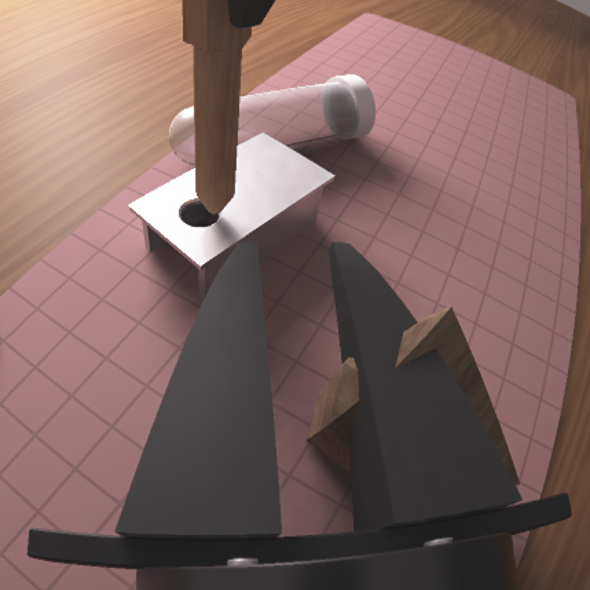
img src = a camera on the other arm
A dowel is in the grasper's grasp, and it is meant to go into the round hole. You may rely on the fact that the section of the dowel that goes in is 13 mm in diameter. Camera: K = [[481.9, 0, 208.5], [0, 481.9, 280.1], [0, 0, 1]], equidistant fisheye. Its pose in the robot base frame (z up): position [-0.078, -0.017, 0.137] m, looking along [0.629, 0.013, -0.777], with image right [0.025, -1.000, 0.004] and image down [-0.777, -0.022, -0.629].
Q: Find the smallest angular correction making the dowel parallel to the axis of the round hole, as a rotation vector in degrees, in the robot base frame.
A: [0, 0, 0]
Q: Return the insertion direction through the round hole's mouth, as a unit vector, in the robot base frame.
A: [0.00, 0.00, -1.00]
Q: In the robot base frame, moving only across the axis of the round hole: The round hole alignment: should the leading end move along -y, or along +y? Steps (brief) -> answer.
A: Move right ≈ -5.1 mm, along [0.03, -1.00, 0.00]
Move to the far side ≈ 0.6 mm, along [1.00, 0.03, 0.00]
y: -5.1 × -1.0 + 0.6 × 0.03 = 5.1 mm
=> +y
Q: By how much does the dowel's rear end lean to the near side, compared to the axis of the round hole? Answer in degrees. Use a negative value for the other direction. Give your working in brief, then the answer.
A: Leading end at x=215, y=208
50 mm back along its center line: x=217, y=76
If it were straight, that would be at x=217, y=76
The difference has a component of 0.0 px to the far side
At about 1.6 px/mm, that's 0.0 / 1.6 = 0.0 mm
Its rear end leans asin(0.0 / 50) = 0° that way
=> 0
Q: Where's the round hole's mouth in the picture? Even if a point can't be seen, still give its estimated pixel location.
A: x=200, y=212
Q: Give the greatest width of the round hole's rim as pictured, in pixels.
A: 39 px
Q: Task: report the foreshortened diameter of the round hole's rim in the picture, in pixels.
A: 27 px
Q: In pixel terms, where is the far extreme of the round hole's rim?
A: x=200, y=199
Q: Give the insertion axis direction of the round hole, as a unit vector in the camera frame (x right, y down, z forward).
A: [0.00, 0.63, 0.78]
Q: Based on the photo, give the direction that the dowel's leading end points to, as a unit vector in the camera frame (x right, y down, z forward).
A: [0.00, 0.63, 0.78]
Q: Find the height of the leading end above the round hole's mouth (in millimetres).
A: 2.2 mm
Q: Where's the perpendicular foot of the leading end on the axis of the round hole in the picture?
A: x=199, y=207
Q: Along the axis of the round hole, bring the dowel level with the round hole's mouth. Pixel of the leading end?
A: x=214, y=213
